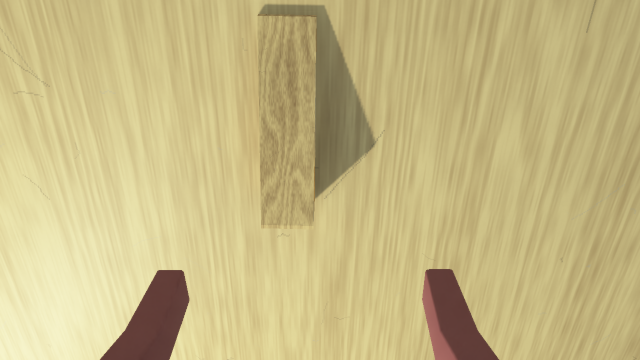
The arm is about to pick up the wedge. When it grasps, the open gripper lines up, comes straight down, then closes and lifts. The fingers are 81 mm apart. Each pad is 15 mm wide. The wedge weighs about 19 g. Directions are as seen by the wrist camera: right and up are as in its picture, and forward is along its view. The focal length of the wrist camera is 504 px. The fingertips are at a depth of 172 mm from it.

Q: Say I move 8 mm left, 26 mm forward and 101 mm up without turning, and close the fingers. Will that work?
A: No

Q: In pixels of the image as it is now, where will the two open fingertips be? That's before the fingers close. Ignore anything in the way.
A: [183, 15] and [389, 12]

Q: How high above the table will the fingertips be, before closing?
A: 12 mm

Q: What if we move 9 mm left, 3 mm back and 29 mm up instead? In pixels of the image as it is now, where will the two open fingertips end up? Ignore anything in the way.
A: [157, 202] and [397, 200]

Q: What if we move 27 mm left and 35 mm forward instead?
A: [142, 268] and [339, 267]
